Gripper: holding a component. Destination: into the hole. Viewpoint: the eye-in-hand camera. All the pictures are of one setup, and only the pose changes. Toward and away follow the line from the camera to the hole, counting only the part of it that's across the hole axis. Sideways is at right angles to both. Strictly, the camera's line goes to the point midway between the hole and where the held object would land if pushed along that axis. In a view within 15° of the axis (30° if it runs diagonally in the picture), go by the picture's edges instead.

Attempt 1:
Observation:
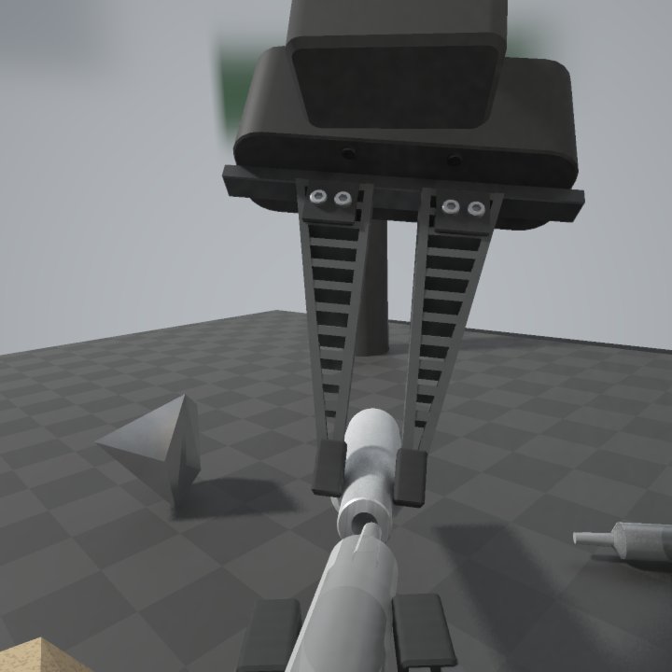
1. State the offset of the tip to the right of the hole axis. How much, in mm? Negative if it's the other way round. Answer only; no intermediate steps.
2
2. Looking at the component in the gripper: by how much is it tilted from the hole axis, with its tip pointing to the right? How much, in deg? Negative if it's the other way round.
4.6
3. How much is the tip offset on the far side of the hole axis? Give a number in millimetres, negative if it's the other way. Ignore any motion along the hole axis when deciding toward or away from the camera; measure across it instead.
-1
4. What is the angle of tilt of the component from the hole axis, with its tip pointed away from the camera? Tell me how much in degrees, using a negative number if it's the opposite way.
-3.1
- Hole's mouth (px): (364,525)

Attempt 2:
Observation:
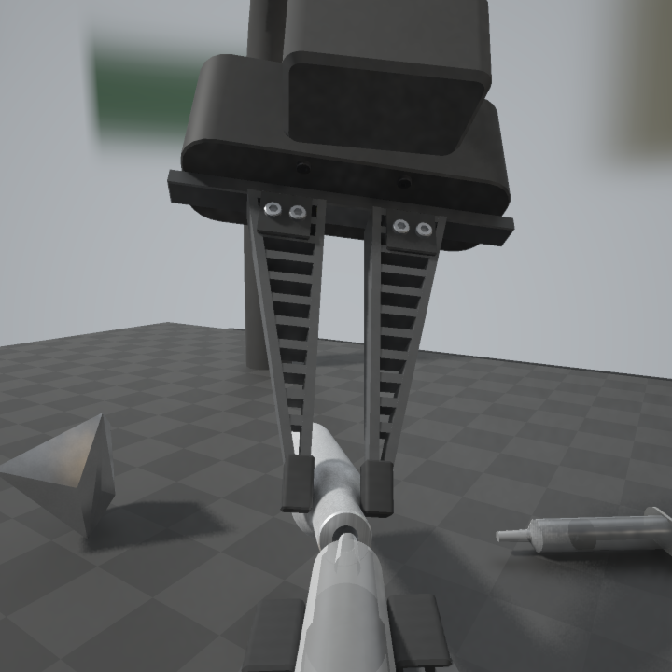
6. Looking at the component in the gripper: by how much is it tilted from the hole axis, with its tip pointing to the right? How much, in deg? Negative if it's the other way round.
8.5
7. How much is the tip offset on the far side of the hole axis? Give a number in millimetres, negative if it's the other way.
-1
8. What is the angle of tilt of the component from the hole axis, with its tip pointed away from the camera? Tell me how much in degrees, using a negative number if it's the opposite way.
4.1
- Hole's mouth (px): (345,539)

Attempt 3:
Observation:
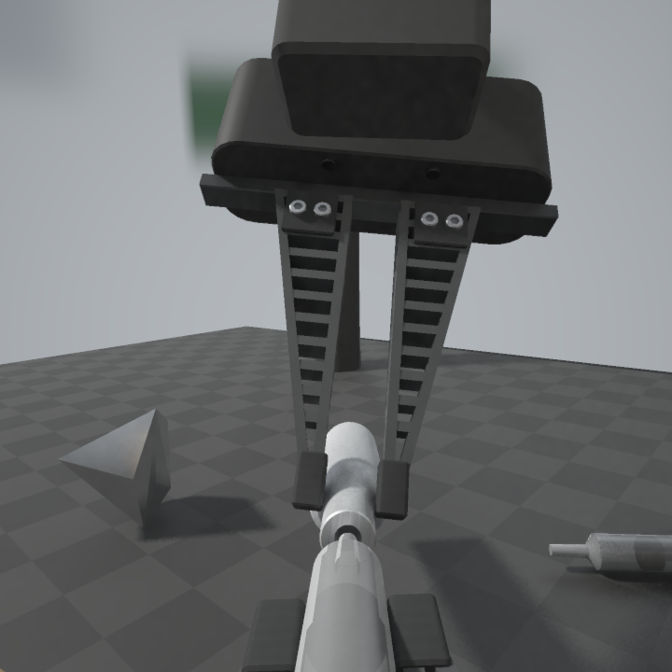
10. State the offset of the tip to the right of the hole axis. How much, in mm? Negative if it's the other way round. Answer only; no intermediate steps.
0
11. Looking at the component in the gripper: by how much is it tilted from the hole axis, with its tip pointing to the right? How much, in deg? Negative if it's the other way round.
0.0
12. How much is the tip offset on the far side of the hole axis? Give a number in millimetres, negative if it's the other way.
0
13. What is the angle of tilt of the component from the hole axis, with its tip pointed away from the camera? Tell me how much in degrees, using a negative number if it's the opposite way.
0.0
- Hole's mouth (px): (347,538)

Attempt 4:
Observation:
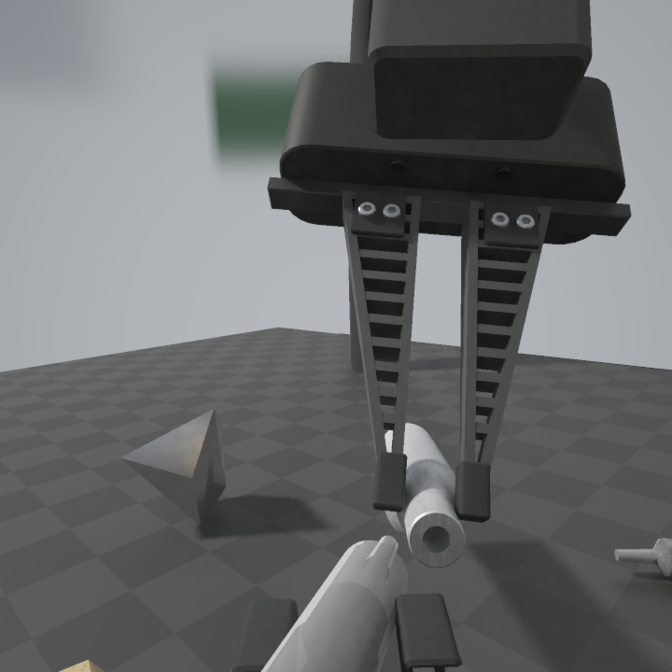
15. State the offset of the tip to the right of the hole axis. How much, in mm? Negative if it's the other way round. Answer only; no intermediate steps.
-11
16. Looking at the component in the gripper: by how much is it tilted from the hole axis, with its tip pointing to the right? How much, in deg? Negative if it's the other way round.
11.4
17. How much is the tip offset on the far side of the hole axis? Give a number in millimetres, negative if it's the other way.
-2
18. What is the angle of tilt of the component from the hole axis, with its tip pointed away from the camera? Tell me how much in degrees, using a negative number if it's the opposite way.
2.7
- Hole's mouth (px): (436,539)

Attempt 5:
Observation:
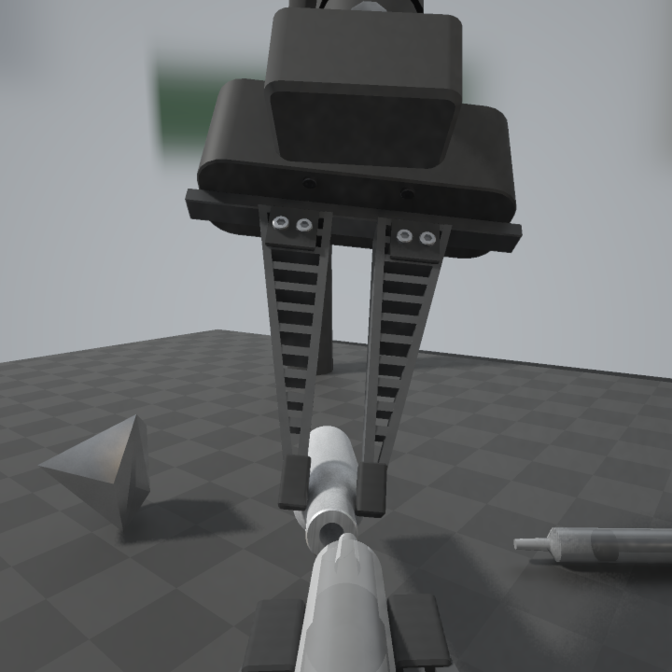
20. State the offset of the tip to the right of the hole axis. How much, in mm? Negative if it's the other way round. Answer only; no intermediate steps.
4
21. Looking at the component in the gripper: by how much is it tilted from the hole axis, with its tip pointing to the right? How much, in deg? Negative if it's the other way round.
3.4
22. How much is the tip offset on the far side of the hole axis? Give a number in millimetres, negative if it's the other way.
-2
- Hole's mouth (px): (331,535)

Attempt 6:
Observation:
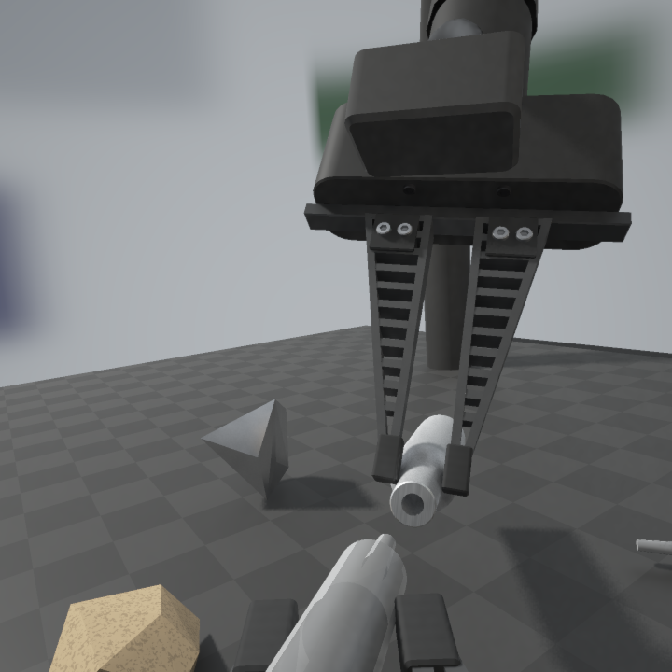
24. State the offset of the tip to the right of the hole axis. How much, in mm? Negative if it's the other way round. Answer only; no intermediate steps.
-2
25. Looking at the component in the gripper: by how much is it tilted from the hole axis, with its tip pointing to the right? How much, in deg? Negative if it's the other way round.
-0.2
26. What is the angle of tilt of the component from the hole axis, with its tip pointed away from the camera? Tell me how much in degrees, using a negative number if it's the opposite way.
0.2
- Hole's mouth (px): (412,504)
